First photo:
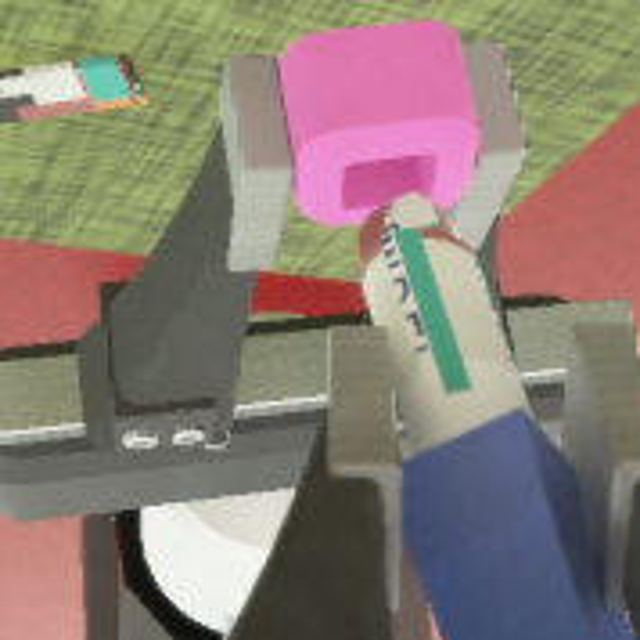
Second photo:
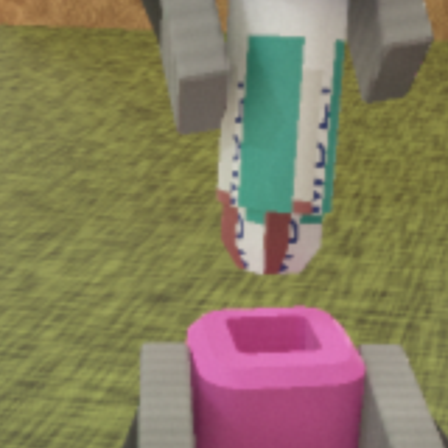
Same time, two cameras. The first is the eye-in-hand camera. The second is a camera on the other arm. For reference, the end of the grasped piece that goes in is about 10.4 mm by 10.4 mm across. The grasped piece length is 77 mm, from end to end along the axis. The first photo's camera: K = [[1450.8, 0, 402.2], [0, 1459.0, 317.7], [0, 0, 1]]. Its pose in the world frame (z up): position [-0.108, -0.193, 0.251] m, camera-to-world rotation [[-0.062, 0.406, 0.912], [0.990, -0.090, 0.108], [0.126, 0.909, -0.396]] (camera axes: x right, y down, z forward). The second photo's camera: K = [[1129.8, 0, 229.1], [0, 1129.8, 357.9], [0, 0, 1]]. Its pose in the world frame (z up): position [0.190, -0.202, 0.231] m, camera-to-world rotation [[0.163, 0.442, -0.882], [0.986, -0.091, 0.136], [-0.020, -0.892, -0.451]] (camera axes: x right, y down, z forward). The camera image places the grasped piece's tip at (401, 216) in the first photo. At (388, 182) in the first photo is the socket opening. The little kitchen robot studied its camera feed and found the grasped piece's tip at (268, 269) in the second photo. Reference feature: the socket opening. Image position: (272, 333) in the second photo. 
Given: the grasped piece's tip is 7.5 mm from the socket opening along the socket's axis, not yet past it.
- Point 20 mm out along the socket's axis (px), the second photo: (280, 195)
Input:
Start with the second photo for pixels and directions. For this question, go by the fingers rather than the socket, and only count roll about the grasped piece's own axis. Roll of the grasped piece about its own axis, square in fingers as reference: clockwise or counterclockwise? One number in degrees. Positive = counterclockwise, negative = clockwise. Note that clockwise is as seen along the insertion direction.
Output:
27
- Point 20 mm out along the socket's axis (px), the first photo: (418, 327)
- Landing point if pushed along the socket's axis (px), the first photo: (390, 162)
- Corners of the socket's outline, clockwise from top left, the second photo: (223, 317), (305, 314), (324, 350), (238, 354)
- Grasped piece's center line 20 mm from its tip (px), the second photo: (278, 123)
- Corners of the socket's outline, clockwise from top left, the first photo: (343, 164), (439, 152), (431, 199), (340, 211)
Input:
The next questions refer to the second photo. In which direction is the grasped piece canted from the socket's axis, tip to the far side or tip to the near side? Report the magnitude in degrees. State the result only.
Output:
Near side, 12°
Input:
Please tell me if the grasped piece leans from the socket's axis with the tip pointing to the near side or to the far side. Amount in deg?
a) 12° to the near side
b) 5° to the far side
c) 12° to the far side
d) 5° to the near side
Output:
a
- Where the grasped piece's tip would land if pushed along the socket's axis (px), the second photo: (265, 318)
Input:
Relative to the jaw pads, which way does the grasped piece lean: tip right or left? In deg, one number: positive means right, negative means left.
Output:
-12
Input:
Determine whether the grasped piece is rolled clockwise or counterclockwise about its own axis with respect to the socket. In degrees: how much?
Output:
Counterclockwise, 26°
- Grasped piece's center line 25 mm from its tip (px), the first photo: (458, 386)
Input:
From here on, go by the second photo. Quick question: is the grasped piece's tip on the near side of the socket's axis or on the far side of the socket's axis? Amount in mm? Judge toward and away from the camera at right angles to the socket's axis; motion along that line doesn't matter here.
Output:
Far side, 4.9 mm
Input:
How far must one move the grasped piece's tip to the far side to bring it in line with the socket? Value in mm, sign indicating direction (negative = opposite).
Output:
-4.9
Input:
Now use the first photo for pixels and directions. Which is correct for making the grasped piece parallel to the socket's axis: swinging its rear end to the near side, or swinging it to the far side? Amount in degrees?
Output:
Far side, 11°
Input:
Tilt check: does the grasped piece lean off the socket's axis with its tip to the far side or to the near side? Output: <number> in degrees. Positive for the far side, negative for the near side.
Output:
11
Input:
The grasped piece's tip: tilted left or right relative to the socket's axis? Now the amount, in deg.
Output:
Left, 5°
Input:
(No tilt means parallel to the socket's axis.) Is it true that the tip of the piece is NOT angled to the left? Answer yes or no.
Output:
no
